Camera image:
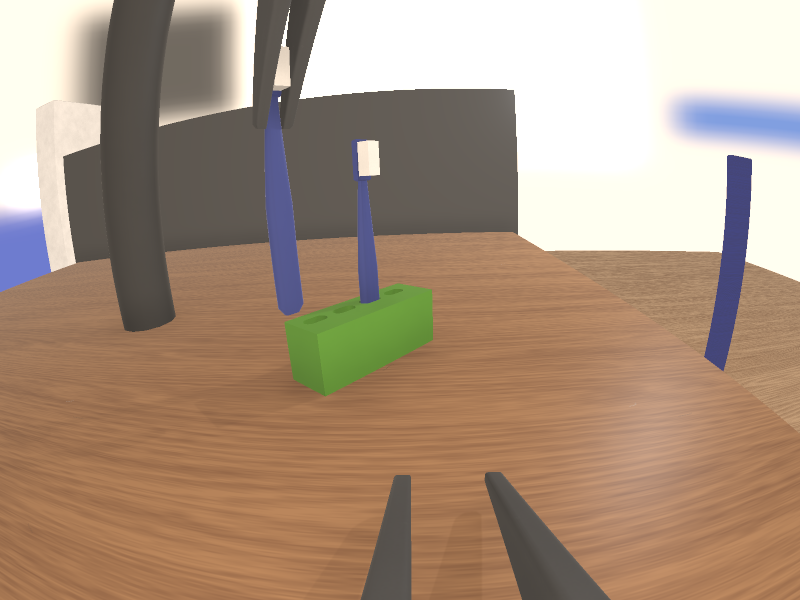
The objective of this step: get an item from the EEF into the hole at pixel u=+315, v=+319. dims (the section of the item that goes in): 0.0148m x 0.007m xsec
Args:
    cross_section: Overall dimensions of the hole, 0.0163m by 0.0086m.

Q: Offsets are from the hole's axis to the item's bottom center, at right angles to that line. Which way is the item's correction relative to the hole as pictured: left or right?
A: Right

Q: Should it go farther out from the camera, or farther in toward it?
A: Farther out from the camera, 18.7 mm.
